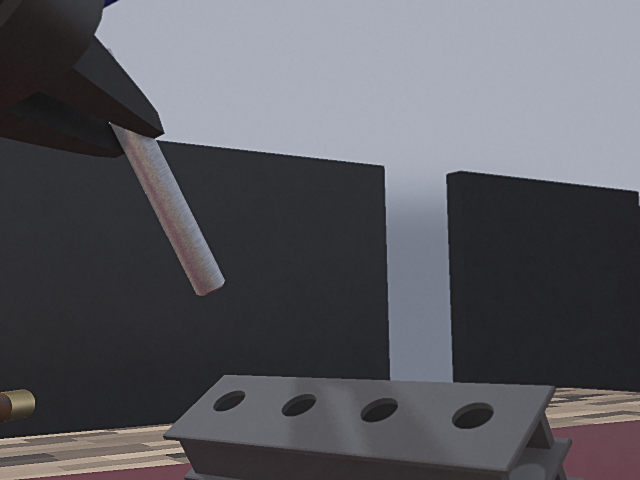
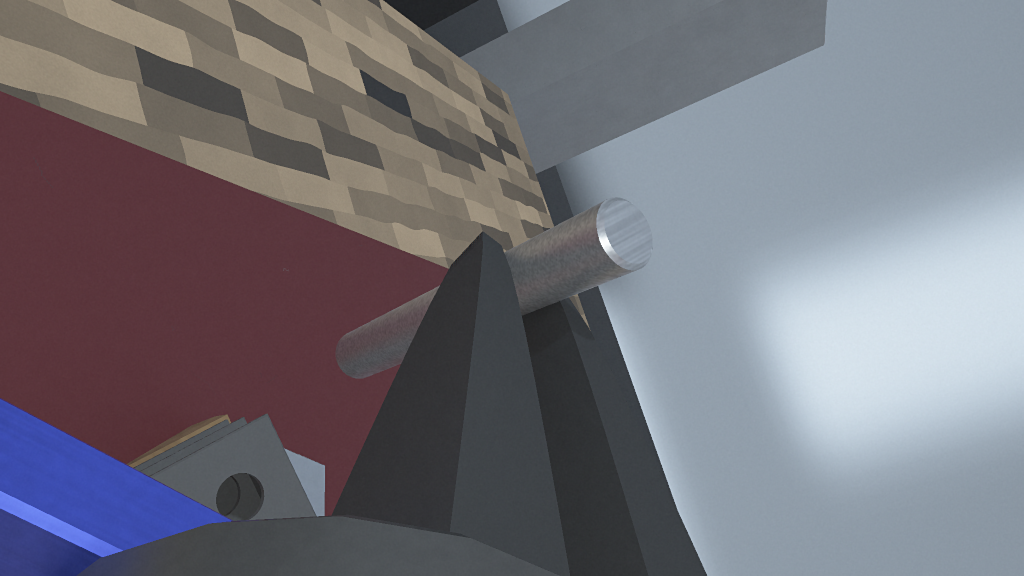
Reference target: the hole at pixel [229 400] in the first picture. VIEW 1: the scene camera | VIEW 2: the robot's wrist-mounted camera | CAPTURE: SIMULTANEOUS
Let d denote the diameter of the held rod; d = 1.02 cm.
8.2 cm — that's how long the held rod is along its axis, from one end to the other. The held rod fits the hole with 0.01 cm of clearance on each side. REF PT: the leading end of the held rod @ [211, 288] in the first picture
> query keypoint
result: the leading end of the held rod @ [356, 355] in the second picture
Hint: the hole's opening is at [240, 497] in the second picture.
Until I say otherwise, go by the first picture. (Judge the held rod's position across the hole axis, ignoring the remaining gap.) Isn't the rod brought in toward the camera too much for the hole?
No
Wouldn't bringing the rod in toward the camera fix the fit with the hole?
Yes
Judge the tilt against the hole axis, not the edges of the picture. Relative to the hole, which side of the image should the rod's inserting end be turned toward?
Left
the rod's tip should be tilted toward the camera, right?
no
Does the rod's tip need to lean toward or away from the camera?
It needs to lean away from the camera.
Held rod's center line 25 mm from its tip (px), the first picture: [177, 221]
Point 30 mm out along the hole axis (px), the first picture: [189, 316]
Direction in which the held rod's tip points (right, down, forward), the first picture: [0.40, 0.88, 0.26]
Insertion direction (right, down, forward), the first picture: [0.35, 0.88, 0.33]
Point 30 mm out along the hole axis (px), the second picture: [294, 502]
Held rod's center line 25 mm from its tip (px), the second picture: [414, 329]
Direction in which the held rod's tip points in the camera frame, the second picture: [-0.59, 0.27, 0.76]
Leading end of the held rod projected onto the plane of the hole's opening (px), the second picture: [311, 366]
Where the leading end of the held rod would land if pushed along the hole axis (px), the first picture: [239, 349]
